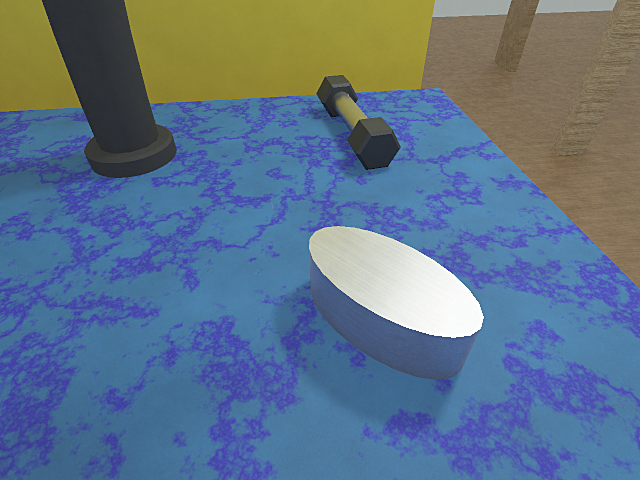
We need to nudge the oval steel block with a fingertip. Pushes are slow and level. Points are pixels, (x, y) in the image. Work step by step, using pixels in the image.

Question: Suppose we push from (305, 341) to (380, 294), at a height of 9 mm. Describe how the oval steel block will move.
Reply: Center of mass: (383, 296)
Looking along the push, its line passes 10 mm left of the center of mass.
Pushing on the left turns it clockwise.
Answer: It slides, and turns clockwise by about 35° (seen from above).
